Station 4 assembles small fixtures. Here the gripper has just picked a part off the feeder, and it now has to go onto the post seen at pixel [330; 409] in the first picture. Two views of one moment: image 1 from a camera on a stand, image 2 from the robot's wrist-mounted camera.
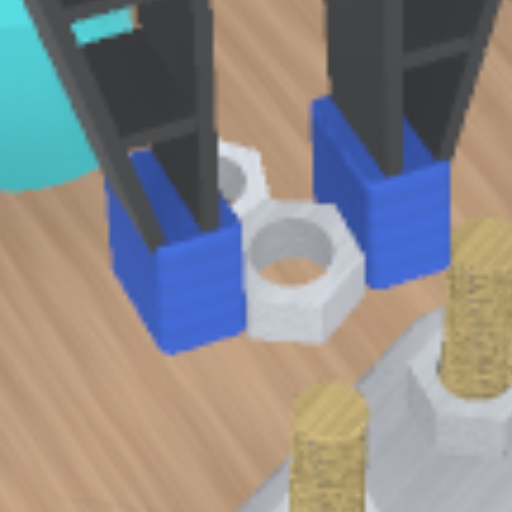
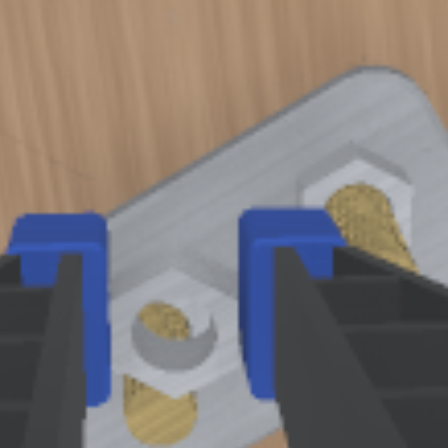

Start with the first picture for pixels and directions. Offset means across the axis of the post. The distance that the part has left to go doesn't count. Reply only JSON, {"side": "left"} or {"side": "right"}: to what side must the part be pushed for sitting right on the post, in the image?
{"side": "right"}
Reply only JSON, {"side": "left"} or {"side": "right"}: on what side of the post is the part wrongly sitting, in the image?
{"side": "left"}
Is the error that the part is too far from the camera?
Yes
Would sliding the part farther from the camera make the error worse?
Yes
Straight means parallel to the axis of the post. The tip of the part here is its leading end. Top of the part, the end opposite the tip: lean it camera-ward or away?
Away
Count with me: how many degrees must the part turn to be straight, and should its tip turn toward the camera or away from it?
5 degrees, toward the camera.
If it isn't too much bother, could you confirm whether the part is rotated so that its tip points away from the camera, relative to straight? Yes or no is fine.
Yes
